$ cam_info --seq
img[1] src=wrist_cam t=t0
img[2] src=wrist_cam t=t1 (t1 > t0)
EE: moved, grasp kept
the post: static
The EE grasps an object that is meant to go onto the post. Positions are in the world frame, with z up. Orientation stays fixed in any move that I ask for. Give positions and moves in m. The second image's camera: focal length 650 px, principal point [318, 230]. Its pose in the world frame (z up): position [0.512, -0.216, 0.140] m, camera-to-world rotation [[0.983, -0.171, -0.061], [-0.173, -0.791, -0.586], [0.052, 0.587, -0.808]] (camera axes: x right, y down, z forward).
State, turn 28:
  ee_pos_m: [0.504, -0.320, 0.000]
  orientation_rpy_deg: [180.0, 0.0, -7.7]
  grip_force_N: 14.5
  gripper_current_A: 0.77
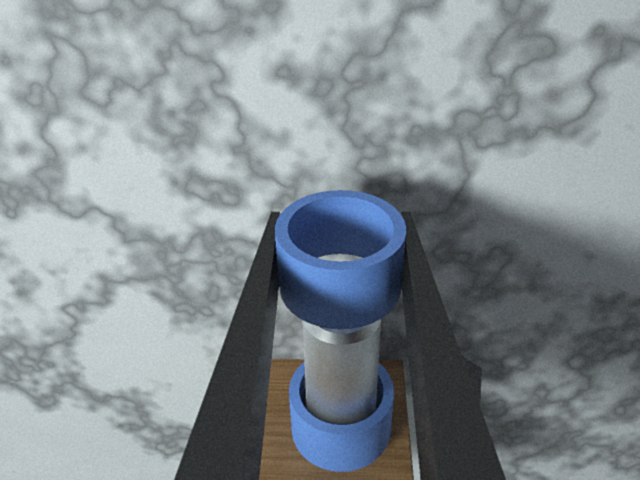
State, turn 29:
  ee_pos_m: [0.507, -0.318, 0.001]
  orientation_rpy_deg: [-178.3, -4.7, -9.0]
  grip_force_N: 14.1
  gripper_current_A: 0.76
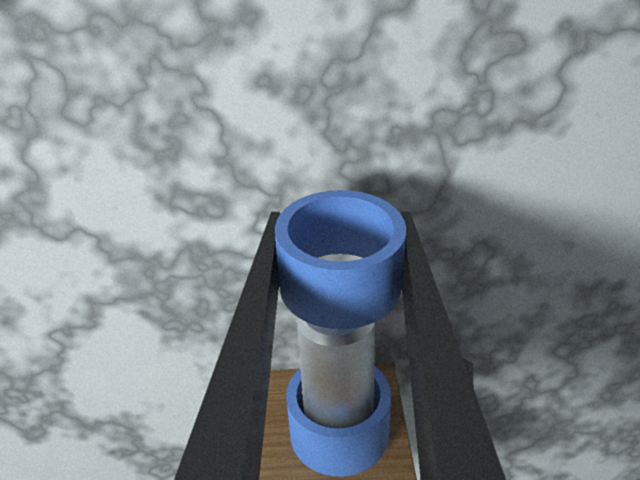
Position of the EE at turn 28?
[0.504, -0.320, 0.000]

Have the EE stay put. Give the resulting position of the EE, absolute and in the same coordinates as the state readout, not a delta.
[0.507, -0.318, 0.001]
